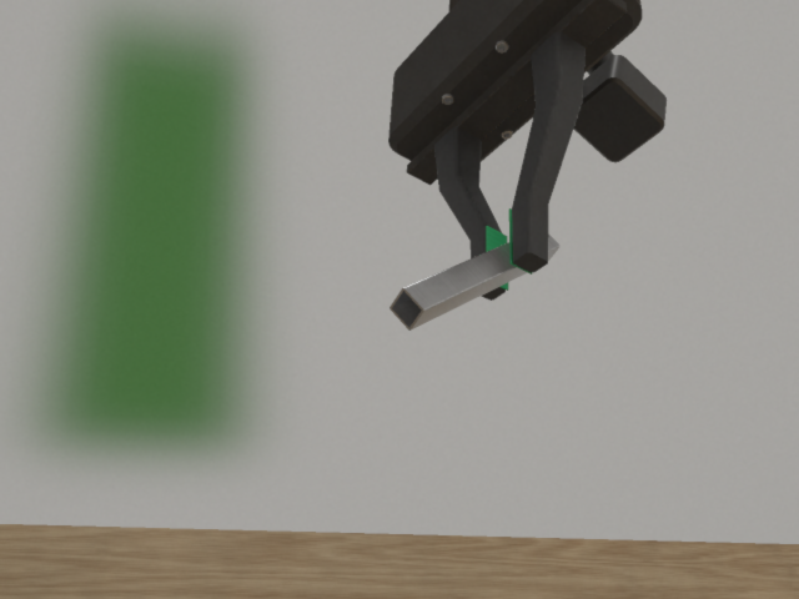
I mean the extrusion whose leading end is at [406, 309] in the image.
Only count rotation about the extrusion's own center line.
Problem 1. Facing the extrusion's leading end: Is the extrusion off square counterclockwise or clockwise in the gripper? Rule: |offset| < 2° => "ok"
Counterclockwise
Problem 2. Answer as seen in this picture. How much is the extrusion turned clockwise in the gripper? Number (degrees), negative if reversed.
-15
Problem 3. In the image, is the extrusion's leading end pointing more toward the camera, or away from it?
Toward
